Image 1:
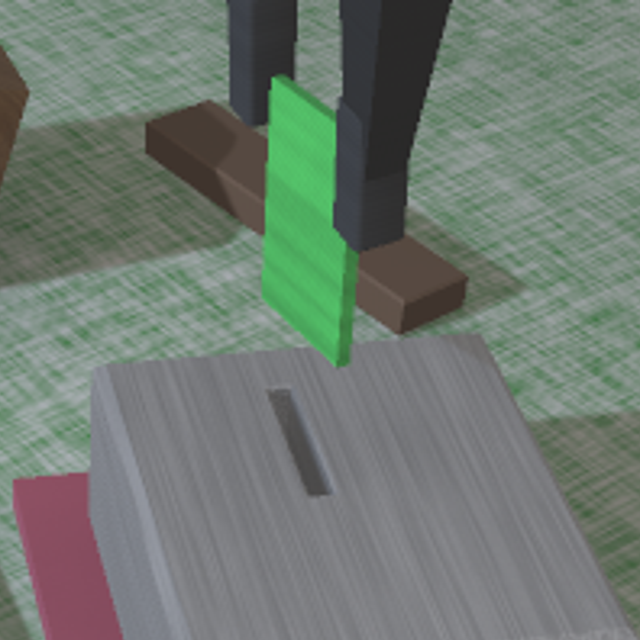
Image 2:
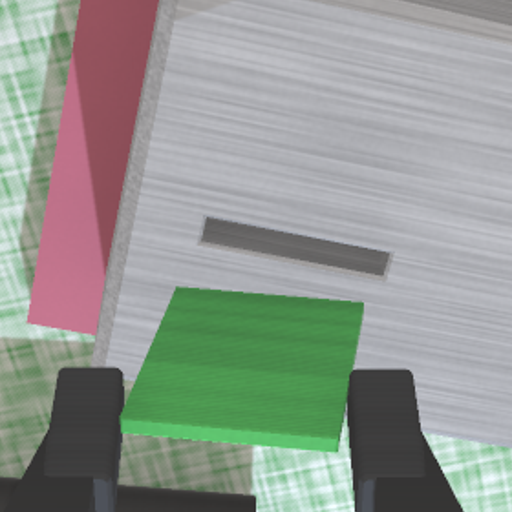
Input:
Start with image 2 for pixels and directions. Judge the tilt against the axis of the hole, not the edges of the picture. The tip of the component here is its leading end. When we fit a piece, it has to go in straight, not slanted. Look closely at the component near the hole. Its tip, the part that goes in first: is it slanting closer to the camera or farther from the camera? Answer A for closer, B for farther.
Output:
B

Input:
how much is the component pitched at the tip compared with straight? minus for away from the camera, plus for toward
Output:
-2°

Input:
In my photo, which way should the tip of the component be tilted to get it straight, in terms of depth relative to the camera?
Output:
Toward the camera

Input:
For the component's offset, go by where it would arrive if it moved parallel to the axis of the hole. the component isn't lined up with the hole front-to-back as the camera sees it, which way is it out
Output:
forward, toward the camera

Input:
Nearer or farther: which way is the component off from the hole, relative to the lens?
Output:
Nearer

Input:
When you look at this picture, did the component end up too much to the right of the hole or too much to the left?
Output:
left

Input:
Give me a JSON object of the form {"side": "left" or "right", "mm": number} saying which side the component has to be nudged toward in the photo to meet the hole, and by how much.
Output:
{"side": "right", "mm": 3.8}

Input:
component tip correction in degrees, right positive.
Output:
-9

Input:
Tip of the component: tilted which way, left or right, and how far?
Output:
9° to the right

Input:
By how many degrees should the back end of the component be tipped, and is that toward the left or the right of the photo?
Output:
9°, toward the right.

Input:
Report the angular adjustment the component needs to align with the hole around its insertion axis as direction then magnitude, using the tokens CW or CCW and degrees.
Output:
CW 12

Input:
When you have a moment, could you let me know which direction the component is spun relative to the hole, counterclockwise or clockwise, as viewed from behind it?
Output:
Counterclockwise
